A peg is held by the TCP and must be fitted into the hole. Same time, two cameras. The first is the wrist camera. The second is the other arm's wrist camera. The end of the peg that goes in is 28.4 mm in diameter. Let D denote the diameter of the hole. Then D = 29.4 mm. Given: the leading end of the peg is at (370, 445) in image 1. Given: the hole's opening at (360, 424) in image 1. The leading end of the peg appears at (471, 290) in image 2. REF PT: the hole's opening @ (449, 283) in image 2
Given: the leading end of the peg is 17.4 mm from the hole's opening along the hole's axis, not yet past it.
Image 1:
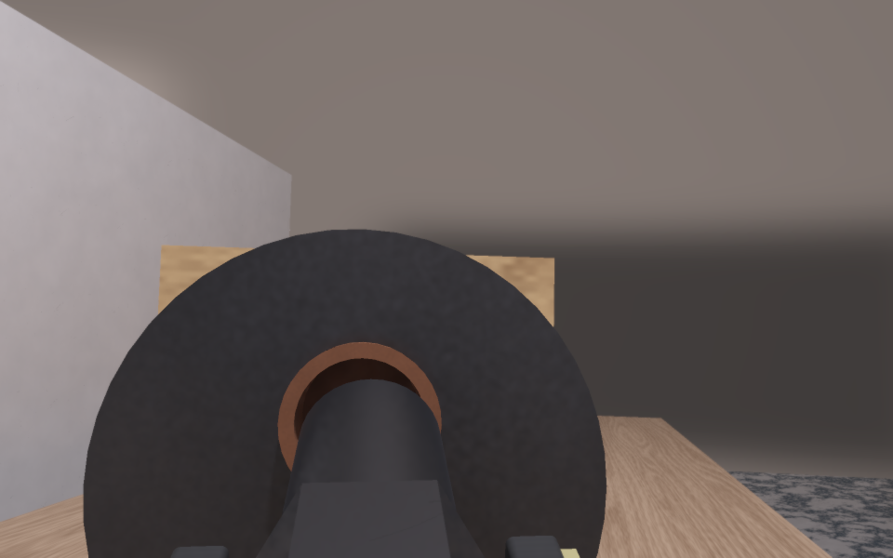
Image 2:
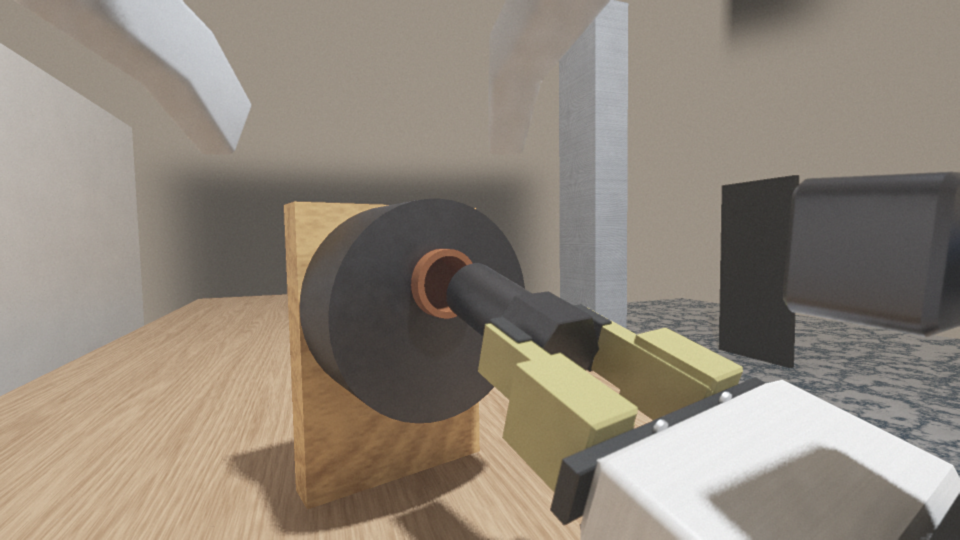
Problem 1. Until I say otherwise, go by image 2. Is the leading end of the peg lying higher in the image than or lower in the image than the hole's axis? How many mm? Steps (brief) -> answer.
Tip at (471, 290), hole at (449, 283)
Gap along the axis ≈ 17.4 mm
Pushed straight in, it lands at (452, 287)
Its miss has a component of 3.1 px down in the image
Scale that way ≈ 1.91 px/mm
Offset = 3.1 / 1.91 = 1.6 mm
=> lower, 1.6 mm

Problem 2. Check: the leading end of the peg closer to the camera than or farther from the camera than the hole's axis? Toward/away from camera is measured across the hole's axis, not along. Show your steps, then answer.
Tip at (471, 290), hole at (449, 283)
Gap along the axis ≈ 17.4 mm
Pushed straight in, it lands at (452, 287)
Its miss has a component of 4.0 px farther from the camera
Scale that way ≈ 1.62 px/mm
Offset = 4.0 / 1.62 = 2.5 mm
=> farther

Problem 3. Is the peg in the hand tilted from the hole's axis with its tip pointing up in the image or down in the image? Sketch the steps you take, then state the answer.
Tip at (471, 290)
50 mm back along its center line: (536, 335)
If it were straight, that would be at (539, 299)
The difference has a component of 36.6 px down in the image
At about 2.45 px/mm, that's 36.6 / 2.45 = 14.9 mm
Its back end leans asin(14.9 / 50) = 17° that way, so its tip points up in the image
=> up

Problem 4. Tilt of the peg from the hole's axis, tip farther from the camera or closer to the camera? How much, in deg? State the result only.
closer, 3 degrees
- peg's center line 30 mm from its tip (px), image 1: (370, 531)
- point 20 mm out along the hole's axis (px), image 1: (359, 437)
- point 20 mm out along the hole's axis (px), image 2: (470, 286)
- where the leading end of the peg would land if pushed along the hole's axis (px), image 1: (370, 433)
